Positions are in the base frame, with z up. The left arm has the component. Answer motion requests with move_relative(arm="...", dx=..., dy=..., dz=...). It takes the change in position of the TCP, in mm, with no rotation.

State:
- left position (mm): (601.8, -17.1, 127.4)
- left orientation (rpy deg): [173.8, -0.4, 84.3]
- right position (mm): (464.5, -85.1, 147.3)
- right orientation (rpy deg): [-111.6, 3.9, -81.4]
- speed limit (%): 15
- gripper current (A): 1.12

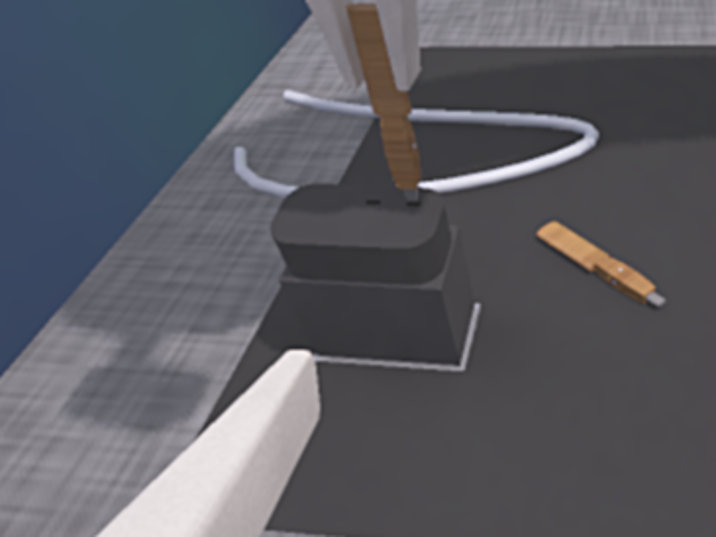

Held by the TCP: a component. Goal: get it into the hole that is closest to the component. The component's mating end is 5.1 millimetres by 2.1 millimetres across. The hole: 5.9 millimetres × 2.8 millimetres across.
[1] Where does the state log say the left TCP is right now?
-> (601.8, -17.1, 127.4)
